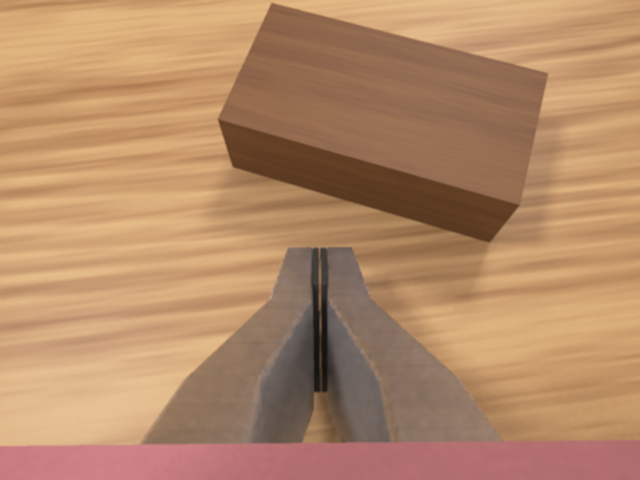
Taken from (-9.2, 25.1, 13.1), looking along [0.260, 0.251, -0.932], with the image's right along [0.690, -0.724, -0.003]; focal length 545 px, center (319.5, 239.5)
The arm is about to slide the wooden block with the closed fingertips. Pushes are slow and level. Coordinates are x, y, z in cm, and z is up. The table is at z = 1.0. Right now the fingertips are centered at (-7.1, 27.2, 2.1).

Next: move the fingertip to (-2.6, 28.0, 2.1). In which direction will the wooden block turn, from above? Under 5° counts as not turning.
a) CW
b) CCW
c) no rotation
b

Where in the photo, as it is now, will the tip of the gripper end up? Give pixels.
(430, 139)

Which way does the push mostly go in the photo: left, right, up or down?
up
